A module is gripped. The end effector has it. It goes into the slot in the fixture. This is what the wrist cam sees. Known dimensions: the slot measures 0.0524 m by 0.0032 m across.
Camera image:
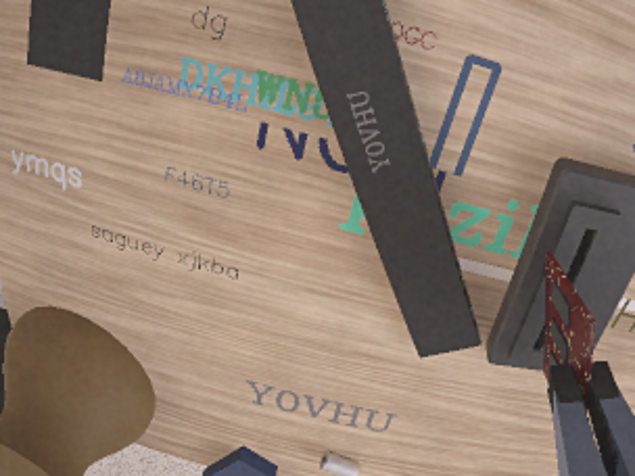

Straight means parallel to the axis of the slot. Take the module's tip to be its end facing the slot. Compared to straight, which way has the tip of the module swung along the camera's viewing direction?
Away from the camera

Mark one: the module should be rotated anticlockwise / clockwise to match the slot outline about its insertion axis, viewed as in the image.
clockwise

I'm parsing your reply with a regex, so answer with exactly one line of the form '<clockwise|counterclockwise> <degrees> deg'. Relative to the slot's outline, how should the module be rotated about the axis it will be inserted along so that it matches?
clockwise 18 deg

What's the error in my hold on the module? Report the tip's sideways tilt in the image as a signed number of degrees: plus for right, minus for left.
-7°

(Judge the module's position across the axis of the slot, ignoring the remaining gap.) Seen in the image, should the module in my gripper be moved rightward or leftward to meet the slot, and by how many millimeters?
Rightward, 7.4 mm

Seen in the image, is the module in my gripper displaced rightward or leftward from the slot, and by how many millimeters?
Leftward, 7.4 mm

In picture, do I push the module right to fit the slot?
Yes

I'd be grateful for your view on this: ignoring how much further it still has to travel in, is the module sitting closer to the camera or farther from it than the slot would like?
farther

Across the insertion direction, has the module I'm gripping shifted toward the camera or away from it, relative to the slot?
It has shifted away from the camera.
